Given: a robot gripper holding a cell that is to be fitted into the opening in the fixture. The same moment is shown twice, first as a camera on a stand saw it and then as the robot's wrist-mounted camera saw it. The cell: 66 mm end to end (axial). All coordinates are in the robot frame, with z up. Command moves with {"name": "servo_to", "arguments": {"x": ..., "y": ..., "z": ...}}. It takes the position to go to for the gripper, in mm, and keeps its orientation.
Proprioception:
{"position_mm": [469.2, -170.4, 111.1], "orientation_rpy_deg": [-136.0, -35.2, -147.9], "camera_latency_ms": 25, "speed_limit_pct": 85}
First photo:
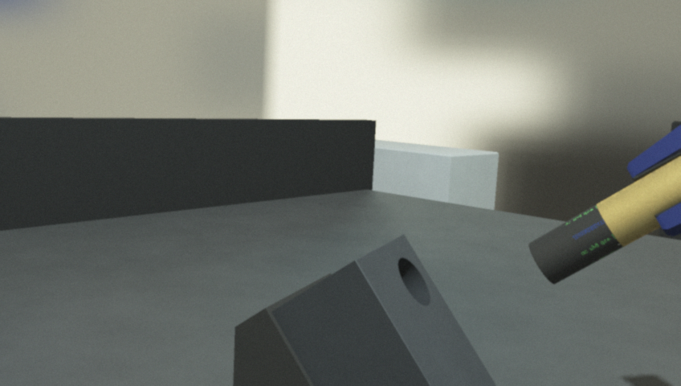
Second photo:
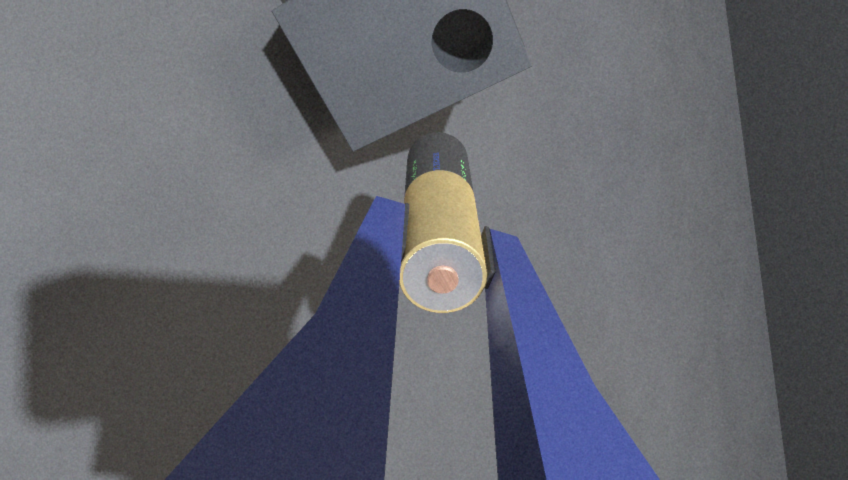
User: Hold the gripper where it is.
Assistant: {"name": "servo_to", "arguments": {"x": 469.2, "y": -170.4, "z": 111.1}}
